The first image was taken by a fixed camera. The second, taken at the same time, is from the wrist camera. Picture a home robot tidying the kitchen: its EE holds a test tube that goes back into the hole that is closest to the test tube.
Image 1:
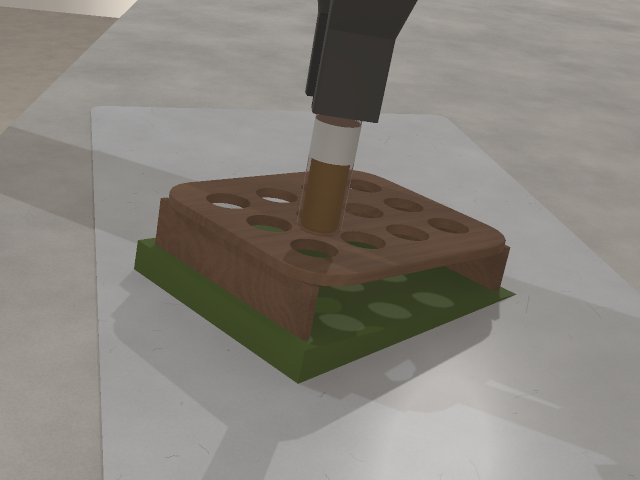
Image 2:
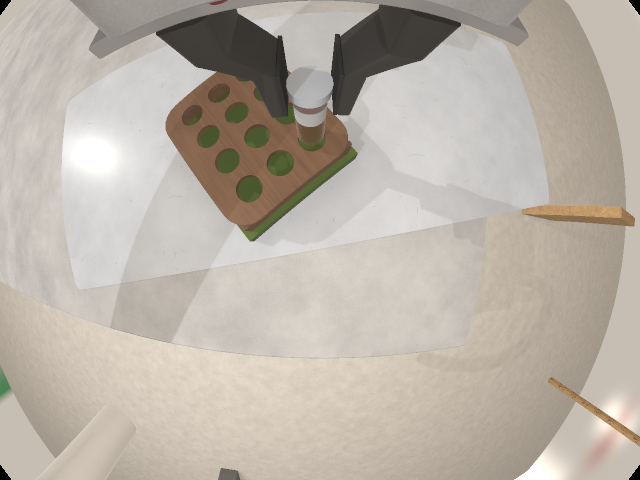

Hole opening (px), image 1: (314, 248)
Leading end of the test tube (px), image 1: (318, 229)
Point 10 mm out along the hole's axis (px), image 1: (319, 220)
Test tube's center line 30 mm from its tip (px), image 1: (334, 144)
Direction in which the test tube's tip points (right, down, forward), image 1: [-0.17, 0.92, 0.34]
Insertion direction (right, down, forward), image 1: [-0.17, 0.93, 0.34]
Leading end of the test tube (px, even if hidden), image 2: (310, 133)
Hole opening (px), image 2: (311, 138)
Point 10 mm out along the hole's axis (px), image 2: (311, 132)
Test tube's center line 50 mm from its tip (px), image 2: (309, 85)
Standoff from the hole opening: 7 mm
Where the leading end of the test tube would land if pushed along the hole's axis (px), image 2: (311, 138)
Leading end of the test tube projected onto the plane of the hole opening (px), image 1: (315, 247)
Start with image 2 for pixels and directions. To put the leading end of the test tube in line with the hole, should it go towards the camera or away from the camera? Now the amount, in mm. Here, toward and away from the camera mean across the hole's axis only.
0 mm
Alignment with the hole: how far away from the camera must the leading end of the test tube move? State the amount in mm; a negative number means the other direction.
0
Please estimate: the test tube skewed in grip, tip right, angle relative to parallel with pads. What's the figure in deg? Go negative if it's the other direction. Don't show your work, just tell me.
-0.2
